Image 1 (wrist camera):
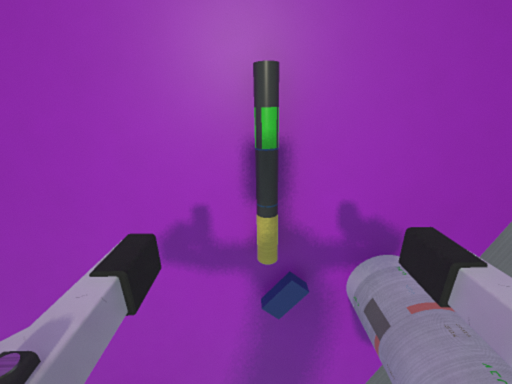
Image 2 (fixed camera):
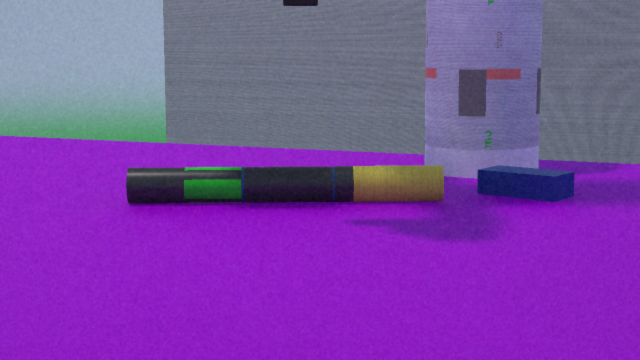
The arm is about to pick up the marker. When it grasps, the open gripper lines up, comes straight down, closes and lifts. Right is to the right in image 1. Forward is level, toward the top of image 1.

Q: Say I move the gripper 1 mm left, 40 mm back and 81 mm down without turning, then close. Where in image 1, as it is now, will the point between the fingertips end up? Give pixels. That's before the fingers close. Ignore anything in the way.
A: [266, 233]

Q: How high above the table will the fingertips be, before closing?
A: 8 mm

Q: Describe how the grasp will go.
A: It's held firmly, and lifts cleanly.

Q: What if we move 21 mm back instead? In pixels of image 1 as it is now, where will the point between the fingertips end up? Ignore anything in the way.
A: [278, 290]

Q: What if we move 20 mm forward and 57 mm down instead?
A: [270, 164]
